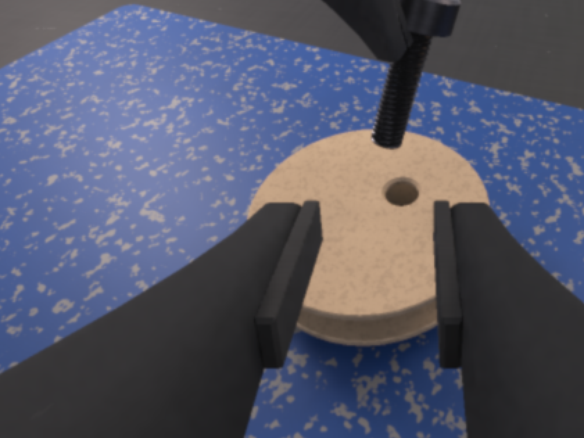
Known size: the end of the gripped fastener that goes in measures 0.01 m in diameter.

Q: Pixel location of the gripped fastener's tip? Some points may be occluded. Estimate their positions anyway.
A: [386, 141]

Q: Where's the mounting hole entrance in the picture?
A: [401, 191]

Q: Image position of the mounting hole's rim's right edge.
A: [418, 190]

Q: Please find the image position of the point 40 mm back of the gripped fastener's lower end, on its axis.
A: [421, 11]

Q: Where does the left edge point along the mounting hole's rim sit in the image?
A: [384, 192]

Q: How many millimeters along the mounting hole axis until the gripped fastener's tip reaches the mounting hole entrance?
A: 19 mm

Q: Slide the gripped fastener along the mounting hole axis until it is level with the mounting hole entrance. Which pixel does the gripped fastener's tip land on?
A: [389, 185]

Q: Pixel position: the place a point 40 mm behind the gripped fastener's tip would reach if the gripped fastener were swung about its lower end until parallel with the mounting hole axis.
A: [376, 20]

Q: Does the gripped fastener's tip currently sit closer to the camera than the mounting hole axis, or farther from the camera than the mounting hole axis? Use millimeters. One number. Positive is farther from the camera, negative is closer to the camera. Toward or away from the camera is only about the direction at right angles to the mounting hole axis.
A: 3

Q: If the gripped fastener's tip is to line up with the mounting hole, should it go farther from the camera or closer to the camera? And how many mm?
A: closer, 3 mm

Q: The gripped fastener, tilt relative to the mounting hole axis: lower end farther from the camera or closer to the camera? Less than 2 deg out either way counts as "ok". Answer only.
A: closer

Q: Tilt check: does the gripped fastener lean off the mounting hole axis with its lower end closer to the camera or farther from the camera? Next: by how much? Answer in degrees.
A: closer, 13 deg

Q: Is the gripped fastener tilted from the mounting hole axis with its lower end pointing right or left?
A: left

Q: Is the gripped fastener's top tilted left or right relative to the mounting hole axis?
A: right
